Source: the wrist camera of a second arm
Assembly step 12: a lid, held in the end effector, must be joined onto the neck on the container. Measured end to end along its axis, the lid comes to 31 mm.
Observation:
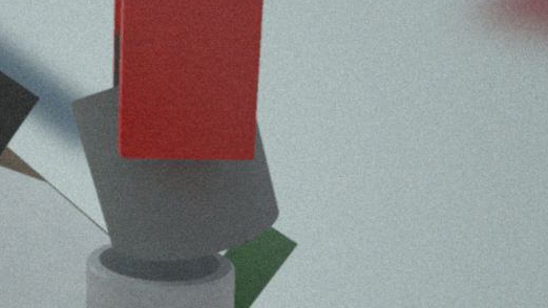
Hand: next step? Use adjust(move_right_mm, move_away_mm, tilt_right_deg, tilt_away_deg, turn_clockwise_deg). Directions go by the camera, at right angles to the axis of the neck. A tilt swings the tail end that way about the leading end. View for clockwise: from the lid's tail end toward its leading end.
adjust(-6.6, -1.9, 15, 6, 0)
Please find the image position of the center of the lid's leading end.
(190, 224)
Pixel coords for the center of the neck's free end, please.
(157, 258)
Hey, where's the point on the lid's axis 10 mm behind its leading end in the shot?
(178, 178)
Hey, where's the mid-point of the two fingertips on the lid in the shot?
(157, 143)
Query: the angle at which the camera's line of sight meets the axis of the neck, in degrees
72
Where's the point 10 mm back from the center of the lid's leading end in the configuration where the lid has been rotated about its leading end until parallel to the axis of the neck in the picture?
(191, 176)
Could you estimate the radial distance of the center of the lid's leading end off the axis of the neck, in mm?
6.9
